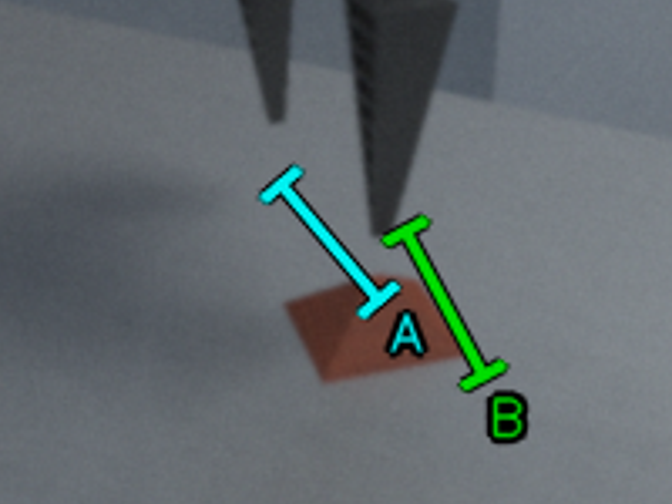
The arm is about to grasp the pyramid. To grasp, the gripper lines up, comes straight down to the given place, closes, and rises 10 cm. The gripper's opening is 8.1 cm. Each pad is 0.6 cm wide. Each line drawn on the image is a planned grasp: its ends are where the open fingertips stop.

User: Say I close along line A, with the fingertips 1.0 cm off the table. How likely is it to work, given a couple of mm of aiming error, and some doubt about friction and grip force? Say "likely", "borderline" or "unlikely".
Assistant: unlikely
